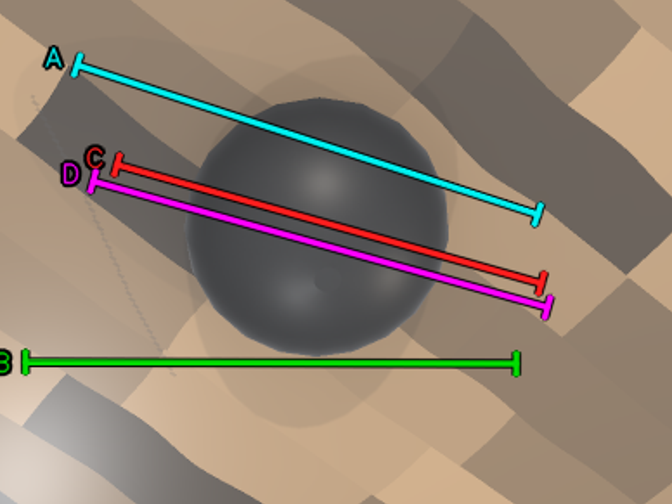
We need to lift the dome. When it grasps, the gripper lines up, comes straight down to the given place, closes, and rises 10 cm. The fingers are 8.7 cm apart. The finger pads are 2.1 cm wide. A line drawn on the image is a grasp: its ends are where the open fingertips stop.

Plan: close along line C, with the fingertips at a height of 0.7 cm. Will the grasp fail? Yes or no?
No
